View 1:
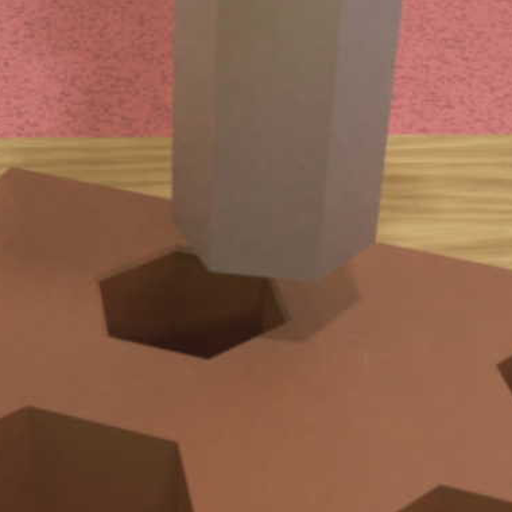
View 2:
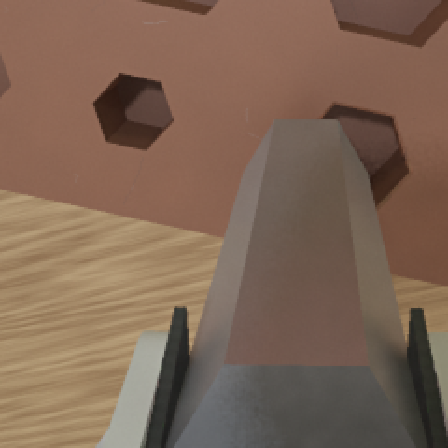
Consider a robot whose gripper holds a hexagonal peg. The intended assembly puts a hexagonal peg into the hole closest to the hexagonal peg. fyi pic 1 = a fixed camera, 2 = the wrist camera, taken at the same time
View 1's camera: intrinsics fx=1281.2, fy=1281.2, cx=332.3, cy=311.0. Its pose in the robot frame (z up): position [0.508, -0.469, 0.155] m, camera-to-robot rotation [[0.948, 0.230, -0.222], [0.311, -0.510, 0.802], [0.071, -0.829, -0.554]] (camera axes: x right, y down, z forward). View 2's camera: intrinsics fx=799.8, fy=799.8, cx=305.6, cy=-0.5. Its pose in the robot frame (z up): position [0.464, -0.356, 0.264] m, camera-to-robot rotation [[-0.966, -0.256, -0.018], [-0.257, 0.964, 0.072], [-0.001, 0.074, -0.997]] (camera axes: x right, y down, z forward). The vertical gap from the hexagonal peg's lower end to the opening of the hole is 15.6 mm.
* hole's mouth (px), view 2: (352, 160)
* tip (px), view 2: (305, 172)
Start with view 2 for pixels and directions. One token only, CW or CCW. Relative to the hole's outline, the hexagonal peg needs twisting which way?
CW
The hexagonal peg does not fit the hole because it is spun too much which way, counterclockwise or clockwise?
counterclockwise
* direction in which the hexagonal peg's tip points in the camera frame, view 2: [0.01, -0.08, 1.00]
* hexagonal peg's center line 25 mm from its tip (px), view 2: (304, 202)
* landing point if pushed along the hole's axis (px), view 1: (269, 308)
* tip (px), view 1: (273, 230)
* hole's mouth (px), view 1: (190, 298)
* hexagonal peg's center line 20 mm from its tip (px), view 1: (280, 120)
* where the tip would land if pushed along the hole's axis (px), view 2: (305, 157)
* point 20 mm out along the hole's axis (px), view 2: (356, 180)
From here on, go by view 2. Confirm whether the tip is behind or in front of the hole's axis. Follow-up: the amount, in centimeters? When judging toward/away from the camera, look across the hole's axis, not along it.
0.23 cm in front
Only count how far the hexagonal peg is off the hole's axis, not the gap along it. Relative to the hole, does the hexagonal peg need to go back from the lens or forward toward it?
Back from the lens, 2.3 mm.
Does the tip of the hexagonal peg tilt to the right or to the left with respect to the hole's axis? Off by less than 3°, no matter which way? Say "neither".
neither
